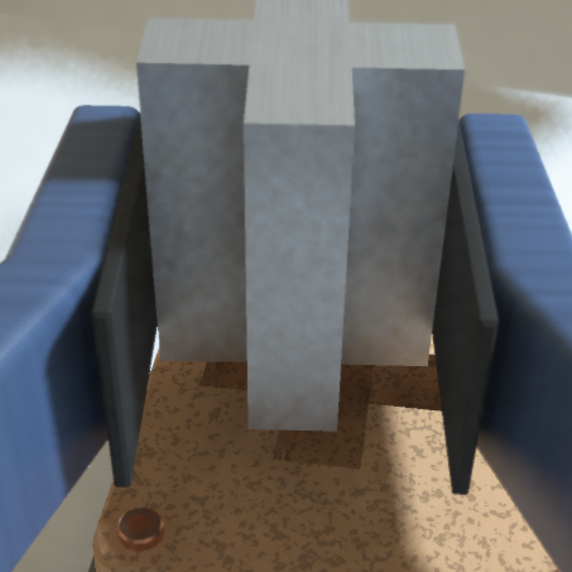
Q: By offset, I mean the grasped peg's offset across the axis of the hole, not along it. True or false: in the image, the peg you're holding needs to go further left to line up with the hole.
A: False

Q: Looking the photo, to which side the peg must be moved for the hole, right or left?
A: Right

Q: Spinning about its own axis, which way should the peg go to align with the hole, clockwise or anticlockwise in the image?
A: It should go clockwise.

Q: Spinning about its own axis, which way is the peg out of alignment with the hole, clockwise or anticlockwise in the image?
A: It's out anticlockwise.

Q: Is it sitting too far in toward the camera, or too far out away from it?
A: Too far in toward the camera
